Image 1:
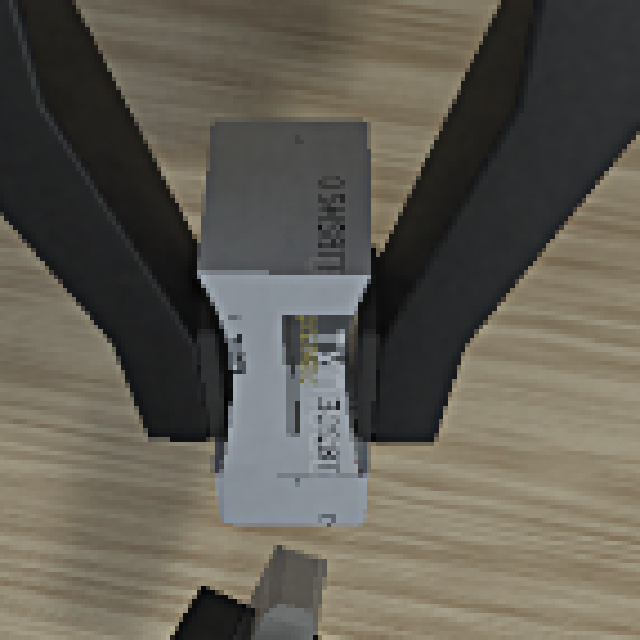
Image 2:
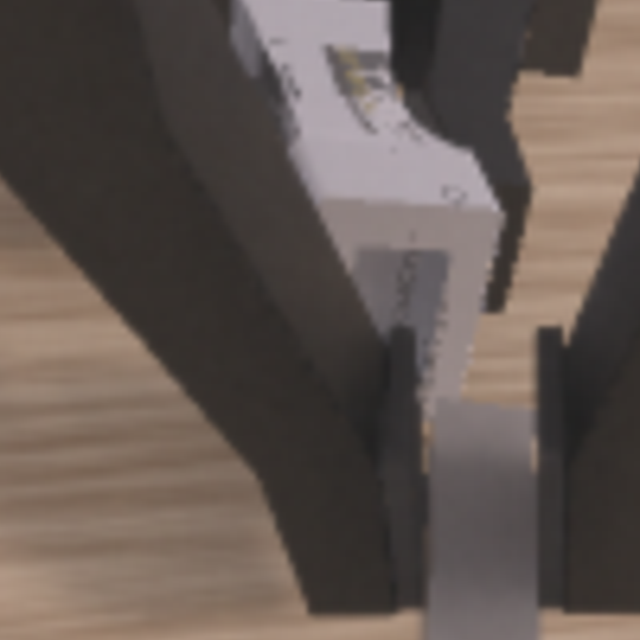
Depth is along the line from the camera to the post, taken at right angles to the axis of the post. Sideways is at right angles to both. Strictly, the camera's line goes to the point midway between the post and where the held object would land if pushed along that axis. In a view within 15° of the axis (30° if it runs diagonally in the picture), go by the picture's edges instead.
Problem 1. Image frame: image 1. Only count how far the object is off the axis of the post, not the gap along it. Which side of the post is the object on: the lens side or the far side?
the far side
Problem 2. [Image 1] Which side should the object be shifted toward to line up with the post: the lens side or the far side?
the lens side
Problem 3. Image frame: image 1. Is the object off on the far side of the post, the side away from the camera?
Yes
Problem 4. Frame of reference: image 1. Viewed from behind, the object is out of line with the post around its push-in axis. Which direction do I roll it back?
Clockwise
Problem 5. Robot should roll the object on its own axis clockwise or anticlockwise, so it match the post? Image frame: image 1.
clockwise
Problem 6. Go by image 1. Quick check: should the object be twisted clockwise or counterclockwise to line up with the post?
clockwise
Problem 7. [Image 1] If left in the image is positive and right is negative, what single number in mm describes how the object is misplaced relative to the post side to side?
+10 mm
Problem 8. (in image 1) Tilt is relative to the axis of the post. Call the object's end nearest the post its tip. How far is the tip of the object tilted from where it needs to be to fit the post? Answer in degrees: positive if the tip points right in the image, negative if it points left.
+17°
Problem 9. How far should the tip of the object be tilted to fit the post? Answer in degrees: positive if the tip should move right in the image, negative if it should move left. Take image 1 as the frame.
-17°
